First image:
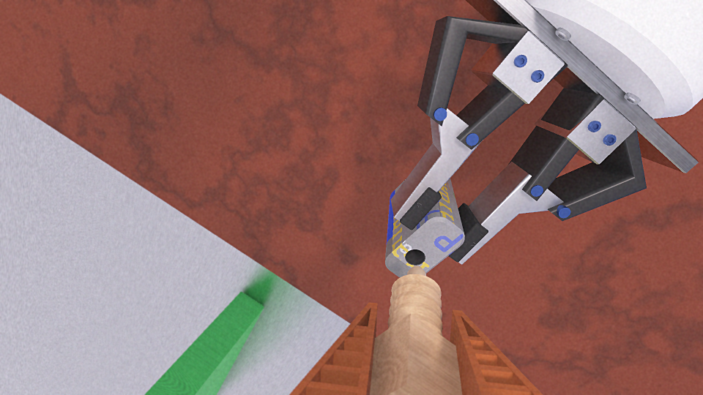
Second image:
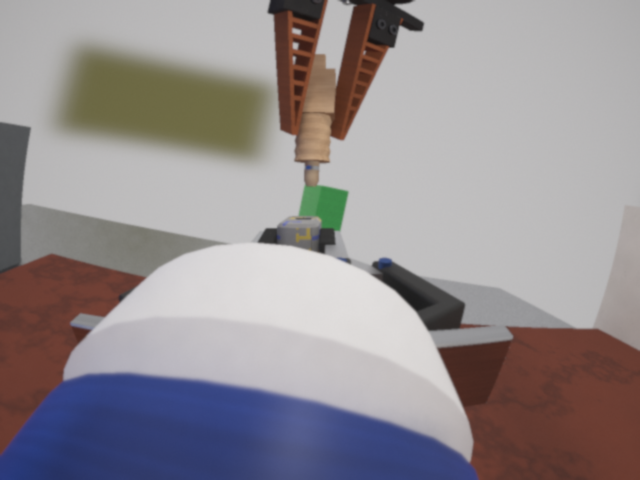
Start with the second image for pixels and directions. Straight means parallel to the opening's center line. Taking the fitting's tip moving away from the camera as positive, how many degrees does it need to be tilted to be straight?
3°
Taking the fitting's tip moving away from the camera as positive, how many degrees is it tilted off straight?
-3°
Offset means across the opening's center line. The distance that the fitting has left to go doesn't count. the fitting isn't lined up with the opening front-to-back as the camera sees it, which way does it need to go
back, away from the camera
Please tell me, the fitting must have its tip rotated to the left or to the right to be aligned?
To the right.
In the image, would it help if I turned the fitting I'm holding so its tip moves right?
Yes
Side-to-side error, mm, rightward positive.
3 mm
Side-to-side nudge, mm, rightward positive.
-3 mm
